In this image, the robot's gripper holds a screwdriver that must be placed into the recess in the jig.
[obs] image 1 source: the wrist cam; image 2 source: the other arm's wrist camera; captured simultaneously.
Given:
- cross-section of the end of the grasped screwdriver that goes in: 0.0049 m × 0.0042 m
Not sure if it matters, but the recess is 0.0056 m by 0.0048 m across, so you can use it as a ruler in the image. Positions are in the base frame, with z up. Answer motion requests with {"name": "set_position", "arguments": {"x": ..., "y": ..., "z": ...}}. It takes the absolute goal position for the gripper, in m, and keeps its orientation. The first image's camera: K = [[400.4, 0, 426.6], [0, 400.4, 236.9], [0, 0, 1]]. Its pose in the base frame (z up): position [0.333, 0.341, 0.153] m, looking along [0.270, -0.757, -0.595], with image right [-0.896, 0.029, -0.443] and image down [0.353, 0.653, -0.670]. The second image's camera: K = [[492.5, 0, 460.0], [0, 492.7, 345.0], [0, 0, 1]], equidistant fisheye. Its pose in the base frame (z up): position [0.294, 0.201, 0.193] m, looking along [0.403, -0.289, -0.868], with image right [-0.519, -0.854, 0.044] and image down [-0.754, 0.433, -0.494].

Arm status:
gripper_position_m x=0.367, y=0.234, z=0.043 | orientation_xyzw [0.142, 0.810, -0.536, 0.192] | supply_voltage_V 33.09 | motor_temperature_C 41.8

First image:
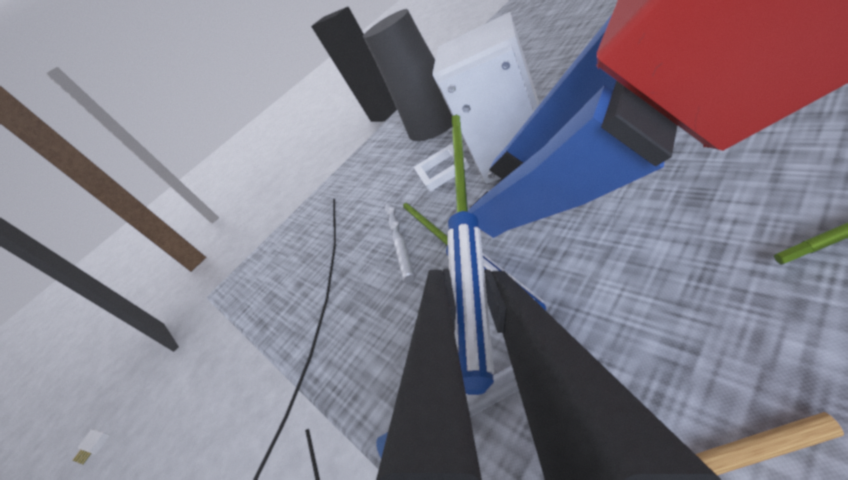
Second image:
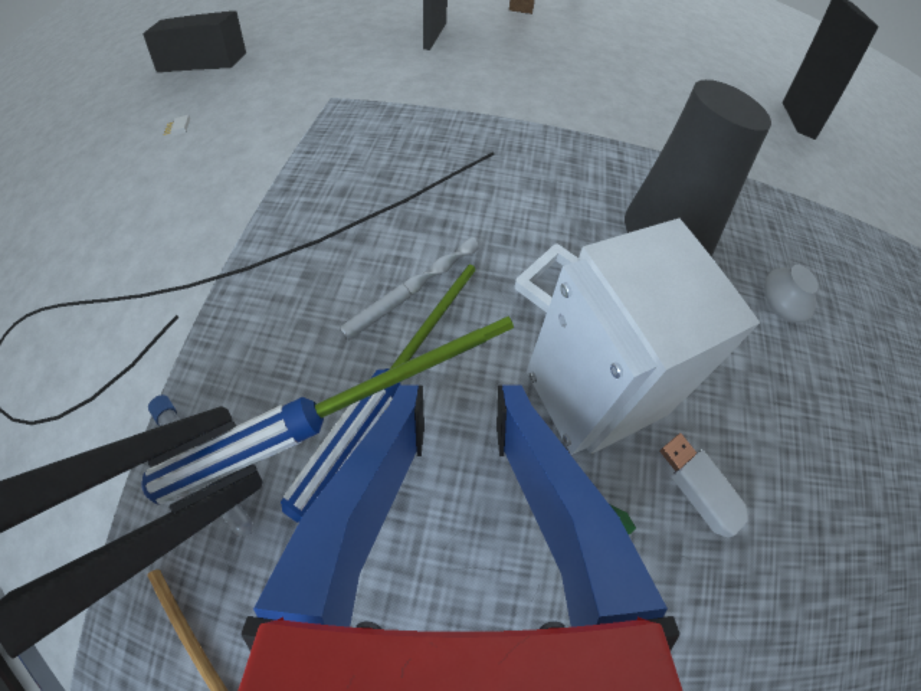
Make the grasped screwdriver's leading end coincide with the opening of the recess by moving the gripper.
{"name": "set_position", "arguments": {"x": 0.362, "y": 0.216, "z": 0.037}}
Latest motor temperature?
41.8 C
